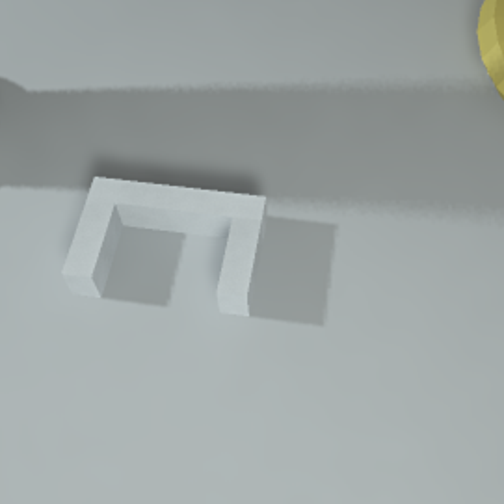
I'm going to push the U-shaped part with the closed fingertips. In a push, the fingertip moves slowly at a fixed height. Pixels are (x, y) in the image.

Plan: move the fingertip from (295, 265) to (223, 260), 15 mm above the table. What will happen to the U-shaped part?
It slides, and turns clockwise by about 10° (seen from above).
